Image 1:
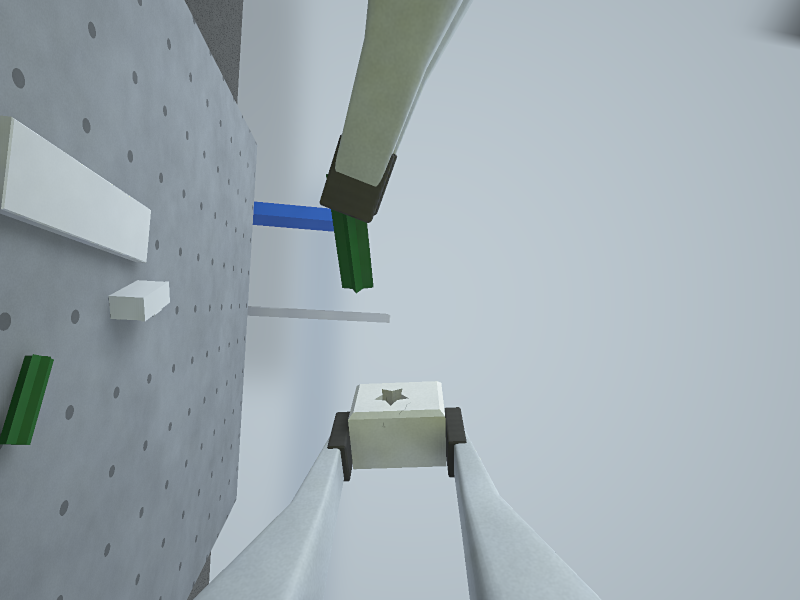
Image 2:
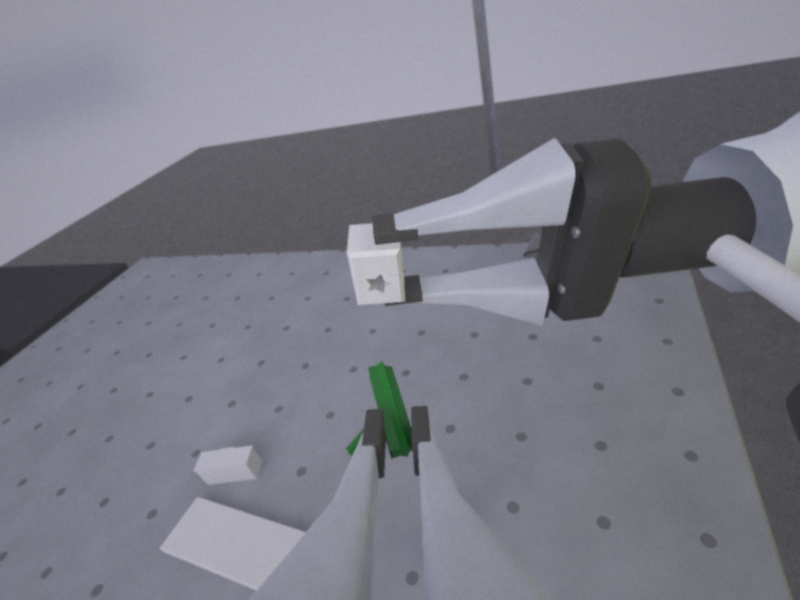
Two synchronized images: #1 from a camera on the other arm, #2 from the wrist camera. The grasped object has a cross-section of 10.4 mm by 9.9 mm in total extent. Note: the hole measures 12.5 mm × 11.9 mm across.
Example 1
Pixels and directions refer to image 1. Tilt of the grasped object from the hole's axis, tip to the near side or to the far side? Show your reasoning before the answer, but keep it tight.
If it were straight, the grasped object would be seen about 74° from end-on
It's seen about 61° from end-on
Its rear end leans 74 - 61 = 13° to the near side, so its tip points to the far side
So: far side

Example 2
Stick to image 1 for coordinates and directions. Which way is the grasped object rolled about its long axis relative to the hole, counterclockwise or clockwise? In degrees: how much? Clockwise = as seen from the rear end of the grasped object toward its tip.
2° clockwise

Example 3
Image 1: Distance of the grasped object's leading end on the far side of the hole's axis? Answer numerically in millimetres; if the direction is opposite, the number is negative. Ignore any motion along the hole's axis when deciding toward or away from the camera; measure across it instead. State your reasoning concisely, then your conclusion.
Image 1: tip at (358, 285), hole at (391, 396)
Image 2: tip at (378, 369), hole at (378, 284)
Let g be the gap along the axis, d the offset away from image 1's camera, and s the offset to the right in image 1
s ≈ -8.3 mm
In image 1 it looks 36.6 mm out along the axis: 0.87 g + 0.5 d + 0.01 s = 36.6
In image 2 it looks 0.6 mm across the axis (right is positive): -0.97 d - 0.23 s = 0.6
Solving: g = 41.4 mm, d = 1.3 mm
So: 1.3

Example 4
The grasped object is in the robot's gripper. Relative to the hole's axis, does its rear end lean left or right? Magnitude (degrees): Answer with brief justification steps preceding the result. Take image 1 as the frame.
Tip at (358, 285)
20 mm back along its center line: (351, 228)
If it were straight, that would be at (353, 224)
The difference has a component of 1.4 px left
At about 3.24 px/mm, that's 1.4 / 3.24 = 0.4 mm
Its rear end leans asin(0.4 / 20) = 1° that way, so its tip points right
So: 1° left

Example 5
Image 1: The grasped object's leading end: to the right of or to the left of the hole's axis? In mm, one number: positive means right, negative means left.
-8.3

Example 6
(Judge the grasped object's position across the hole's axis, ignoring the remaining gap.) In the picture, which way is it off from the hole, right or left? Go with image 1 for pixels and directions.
left
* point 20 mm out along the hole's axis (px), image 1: (388, 344)
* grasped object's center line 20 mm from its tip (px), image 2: (390, 410)
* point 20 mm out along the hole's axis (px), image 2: (377, 316)
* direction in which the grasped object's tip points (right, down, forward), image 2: [-0.27, -0.68, 0.68]
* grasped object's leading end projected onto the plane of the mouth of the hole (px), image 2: (379, 297)
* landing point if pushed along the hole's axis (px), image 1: (368, 396)
